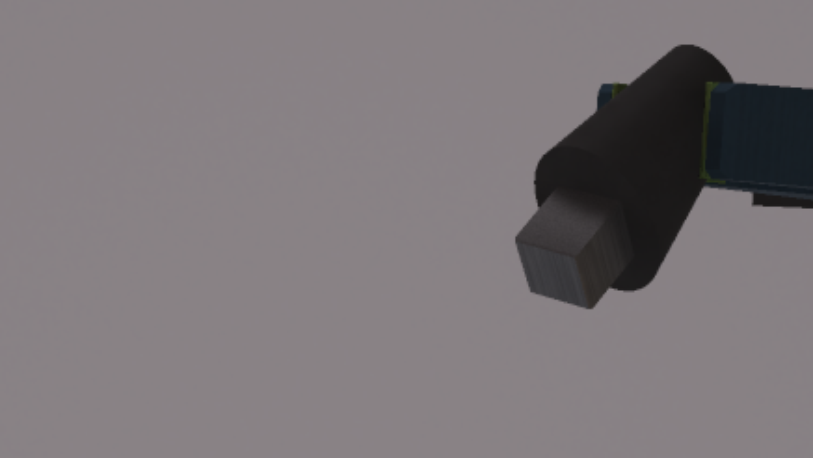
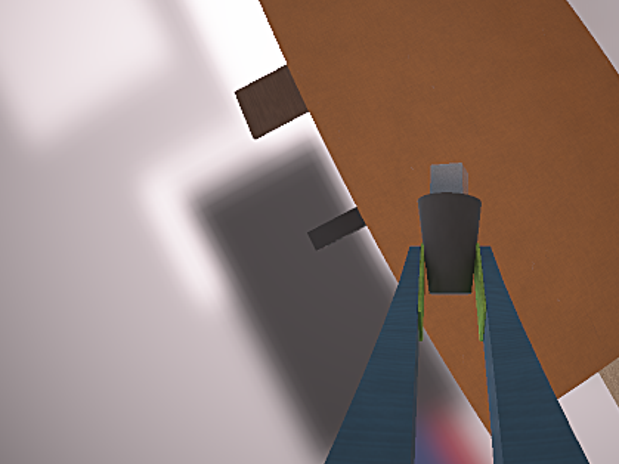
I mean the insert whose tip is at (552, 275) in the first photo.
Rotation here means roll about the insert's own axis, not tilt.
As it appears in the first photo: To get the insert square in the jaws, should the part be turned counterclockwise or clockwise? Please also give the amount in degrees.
Counterclockwise, 13°
